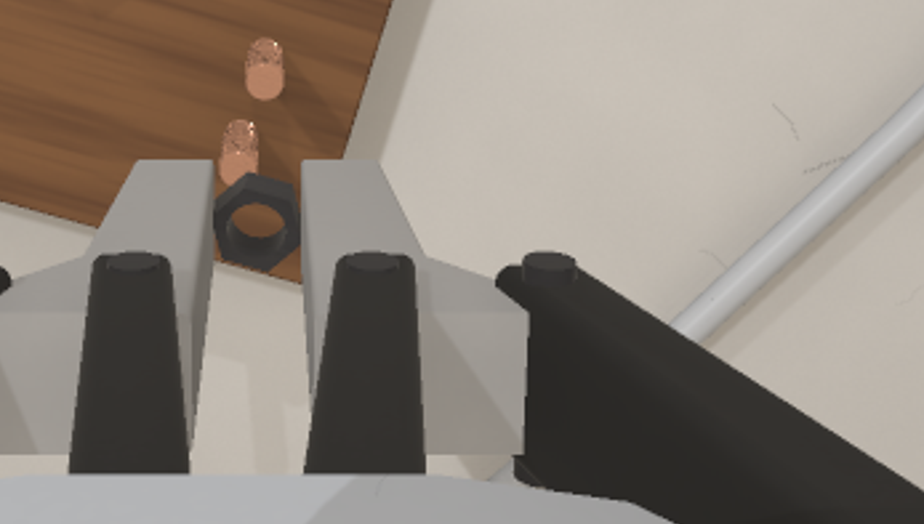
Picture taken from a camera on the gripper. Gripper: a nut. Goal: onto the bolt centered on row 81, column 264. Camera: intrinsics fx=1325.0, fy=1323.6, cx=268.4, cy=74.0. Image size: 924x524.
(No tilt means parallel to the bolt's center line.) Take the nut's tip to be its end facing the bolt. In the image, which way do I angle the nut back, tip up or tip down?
Tip down

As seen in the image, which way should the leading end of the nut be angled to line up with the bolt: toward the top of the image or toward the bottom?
bottom

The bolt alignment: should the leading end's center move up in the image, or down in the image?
up

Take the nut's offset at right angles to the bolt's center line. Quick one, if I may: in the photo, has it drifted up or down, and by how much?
Down, 5.8 mm
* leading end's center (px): x=259, y=211
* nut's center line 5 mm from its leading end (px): x=256, y=230
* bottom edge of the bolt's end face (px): x=264, y=100
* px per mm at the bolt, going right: 6.6
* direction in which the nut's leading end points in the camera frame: [0.06, -0.34, 0.94]
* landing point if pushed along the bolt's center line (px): x=261, y=118
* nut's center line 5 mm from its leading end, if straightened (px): x=258, y=225
